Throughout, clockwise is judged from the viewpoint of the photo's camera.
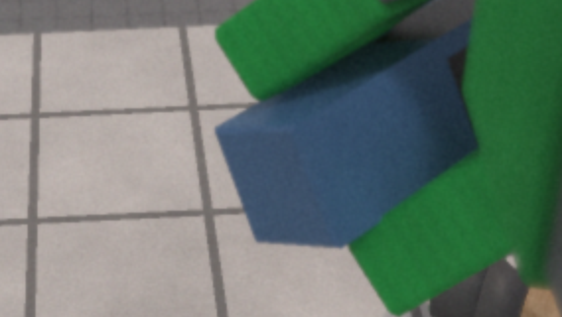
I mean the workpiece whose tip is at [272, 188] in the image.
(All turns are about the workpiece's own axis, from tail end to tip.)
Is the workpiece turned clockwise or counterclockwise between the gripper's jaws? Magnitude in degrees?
21 deg clockwise
